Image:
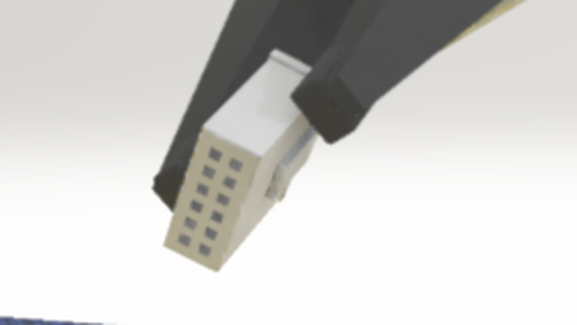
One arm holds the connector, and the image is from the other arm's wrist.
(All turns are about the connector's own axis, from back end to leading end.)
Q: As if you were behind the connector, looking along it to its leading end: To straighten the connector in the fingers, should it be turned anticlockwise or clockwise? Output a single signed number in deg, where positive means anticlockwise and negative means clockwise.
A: 31
